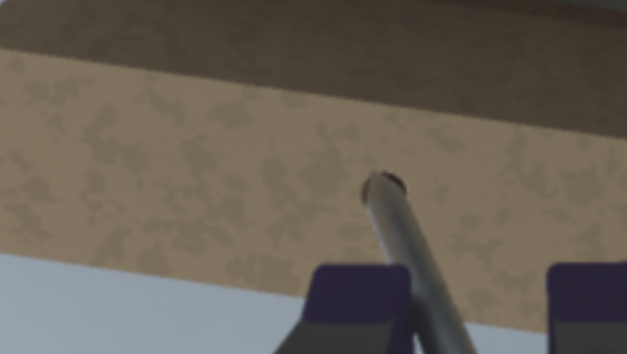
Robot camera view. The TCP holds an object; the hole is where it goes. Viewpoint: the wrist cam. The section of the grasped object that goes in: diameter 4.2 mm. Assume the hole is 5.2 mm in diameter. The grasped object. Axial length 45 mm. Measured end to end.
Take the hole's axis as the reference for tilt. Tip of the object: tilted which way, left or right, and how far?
20.1° to the left
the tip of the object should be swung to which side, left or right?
right
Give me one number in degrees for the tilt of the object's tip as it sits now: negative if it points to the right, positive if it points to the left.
+20.1°
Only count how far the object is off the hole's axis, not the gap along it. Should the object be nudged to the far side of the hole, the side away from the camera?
Yes
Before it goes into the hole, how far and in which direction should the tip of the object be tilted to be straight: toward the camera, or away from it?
5.8° toward the camera
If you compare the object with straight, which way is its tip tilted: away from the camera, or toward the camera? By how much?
Away from the camera, 5.8 degrees
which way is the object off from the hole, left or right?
left
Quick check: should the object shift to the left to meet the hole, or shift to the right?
It should shift to the right.
